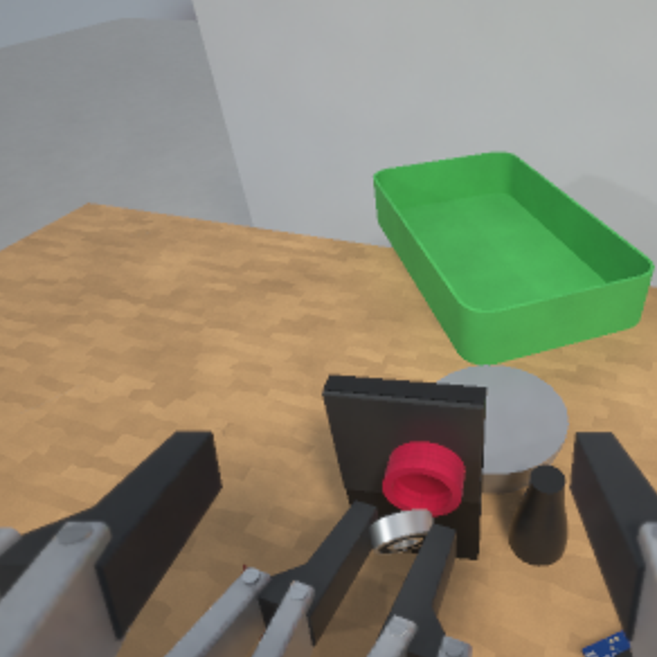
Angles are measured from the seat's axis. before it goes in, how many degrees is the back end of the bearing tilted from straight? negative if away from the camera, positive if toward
-15°
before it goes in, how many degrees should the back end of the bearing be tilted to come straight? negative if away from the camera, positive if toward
+15°
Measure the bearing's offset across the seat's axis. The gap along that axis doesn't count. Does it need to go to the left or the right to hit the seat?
right
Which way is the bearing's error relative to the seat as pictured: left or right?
Left
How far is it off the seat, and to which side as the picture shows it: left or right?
4.9 mm to the left
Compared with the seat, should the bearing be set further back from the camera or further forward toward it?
Further back
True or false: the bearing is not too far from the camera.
True
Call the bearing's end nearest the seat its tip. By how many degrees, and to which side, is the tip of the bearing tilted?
26° to the left
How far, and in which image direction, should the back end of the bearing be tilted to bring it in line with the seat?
26° to the left
